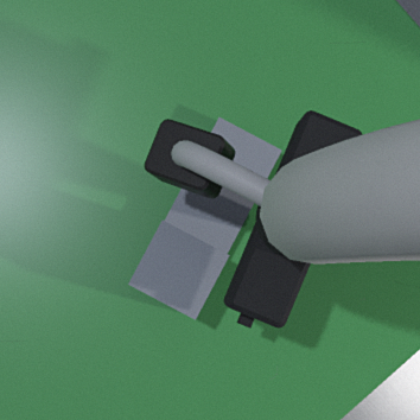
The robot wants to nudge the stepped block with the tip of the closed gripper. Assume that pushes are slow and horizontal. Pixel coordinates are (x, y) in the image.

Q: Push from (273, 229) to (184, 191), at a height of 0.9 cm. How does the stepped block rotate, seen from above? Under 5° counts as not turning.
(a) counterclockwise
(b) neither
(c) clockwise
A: a
